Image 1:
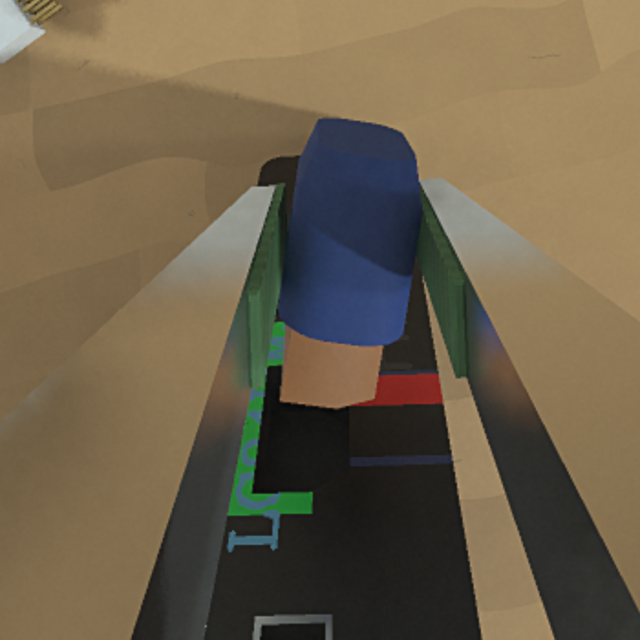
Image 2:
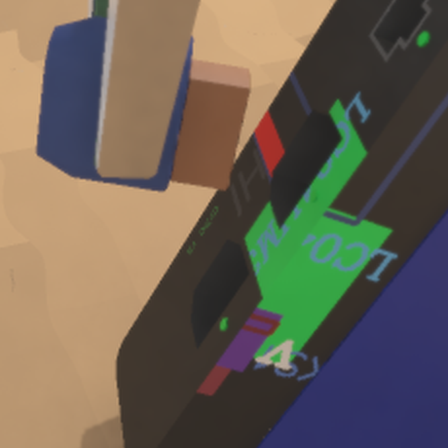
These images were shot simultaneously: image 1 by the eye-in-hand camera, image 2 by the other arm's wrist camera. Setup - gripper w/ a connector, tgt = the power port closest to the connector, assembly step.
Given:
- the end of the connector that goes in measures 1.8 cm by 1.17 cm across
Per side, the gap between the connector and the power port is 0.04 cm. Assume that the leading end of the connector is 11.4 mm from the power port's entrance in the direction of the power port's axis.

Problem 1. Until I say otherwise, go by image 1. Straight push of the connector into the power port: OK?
Not yet. Tilt the connector's rear end 12° to the left and 17° toward the viewer, pivoting on its leading end. Shift the connector 3.4 mm to the left and 1.3 mm away from the viewer. Then slide it straight in.
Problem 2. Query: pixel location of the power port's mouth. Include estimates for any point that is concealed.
[304, 422]
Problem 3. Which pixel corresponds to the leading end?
[326, 364]
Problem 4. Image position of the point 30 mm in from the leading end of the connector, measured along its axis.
[362, 141]
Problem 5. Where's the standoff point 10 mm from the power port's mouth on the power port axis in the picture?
[301, 366]
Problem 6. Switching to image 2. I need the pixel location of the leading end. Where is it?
[238, 123]
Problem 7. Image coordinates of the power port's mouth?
[300, 162]
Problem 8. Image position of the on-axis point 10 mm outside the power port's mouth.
[247, 143]
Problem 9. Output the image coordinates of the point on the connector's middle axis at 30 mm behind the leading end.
[50, 92]
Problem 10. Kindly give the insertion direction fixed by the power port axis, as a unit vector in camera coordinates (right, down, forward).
[0.89, 0.28, 0.35]
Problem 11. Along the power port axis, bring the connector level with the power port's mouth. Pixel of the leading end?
[298, 145]
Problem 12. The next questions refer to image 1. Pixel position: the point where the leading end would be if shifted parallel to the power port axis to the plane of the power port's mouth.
[329, 428]
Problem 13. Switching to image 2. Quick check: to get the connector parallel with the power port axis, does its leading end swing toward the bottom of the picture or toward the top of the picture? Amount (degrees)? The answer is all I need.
Down, 11°
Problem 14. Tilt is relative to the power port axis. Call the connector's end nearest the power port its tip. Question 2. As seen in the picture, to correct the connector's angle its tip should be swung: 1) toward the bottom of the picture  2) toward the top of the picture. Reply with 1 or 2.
1
